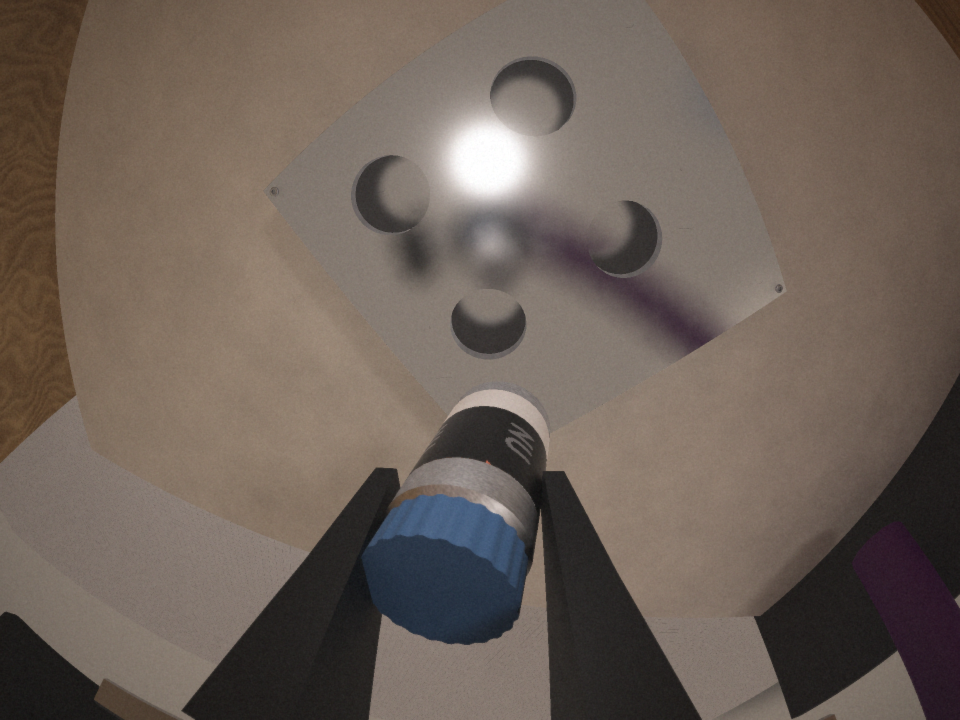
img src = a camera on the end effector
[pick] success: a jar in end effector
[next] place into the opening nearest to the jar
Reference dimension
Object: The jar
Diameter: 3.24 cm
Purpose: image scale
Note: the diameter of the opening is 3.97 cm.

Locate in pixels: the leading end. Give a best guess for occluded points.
(501, 425)

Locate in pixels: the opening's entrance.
(488, 325)

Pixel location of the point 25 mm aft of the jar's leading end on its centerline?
(486, 464)

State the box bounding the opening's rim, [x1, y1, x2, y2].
[450, 288, 526, 359]

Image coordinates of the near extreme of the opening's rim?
(488, 288)

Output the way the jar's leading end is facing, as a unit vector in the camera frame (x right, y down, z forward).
[0.19, -0.30, 0.94]

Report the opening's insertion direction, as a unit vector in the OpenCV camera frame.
[0.02, -0.46, 0.89]

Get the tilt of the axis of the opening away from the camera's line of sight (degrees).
22

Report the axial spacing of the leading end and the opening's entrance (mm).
89.8

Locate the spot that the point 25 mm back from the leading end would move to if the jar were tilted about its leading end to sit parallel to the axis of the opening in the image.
(501, 477)

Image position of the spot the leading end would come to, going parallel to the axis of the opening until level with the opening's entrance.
(500, 323)

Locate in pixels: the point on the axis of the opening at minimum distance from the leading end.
(482, 428)

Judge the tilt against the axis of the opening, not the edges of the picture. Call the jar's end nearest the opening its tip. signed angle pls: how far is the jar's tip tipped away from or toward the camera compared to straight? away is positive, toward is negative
+9°

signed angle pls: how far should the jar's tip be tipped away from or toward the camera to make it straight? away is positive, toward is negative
-9°

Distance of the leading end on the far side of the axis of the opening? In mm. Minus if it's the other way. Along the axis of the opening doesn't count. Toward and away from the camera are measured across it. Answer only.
-1.4

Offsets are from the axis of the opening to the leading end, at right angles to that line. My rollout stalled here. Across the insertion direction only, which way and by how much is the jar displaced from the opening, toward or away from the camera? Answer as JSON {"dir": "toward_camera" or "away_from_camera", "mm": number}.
{"dir": "toward_camera", "mm": 1.4}
